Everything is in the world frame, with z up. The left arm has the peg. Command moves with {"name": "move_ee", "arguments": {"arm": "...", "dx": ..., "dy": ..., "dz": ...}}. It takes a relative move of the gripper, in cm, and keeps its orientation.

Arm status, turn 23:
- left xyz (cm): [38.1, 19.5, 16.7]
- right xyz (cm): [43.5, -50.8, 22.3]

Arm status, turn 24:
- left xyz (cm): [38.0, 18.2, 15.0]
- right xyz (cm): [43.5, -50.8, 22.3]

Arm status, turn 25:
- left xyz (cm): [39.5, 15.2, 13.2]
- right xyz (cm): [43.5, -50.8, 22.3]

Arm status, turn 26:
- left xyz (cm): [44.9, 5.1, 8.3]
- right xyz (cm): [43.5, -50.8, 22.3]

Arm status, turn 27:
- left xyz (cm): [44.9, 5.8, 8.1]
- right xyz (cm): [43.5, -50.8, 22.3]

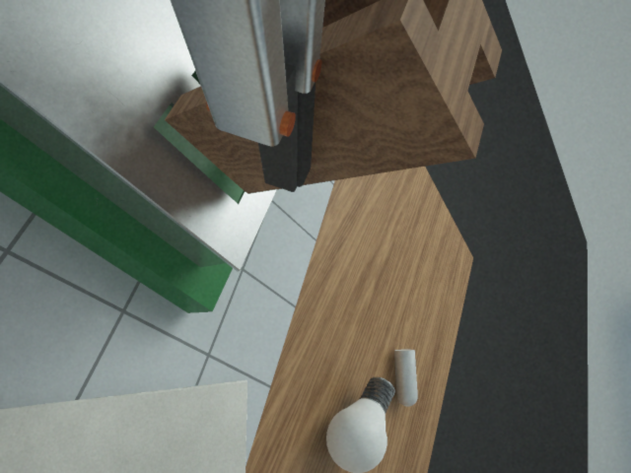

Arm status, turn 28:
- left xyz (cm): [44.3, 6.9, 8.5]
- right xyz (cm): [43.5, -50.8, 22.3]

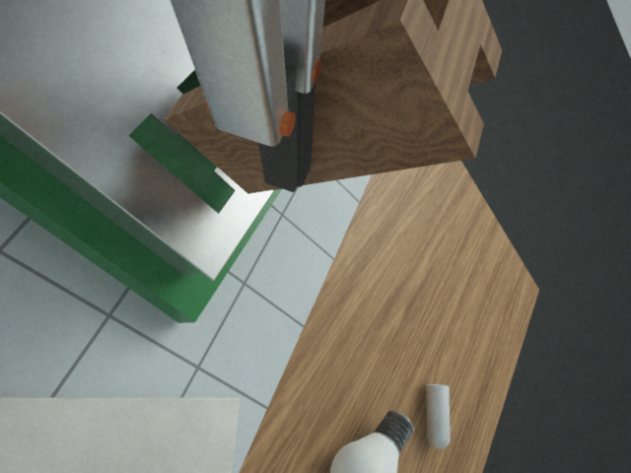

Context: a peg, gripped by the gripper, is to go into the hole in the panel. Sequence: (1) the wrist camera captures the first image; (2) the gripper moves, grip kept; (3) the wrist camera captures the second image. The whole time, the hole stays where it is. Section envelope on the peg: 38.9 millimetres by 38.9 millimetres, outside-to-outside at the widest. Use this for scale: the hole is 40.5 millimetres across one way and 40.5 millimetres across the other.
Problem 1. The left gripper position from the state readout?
[44.3, 6.9, 8.5]
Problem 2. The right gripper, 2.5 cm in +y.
{"name": "move_ee", "arguments": {"arm": "right", "dx": 0.0, "dy": 2.5, "dz": 0.0}}
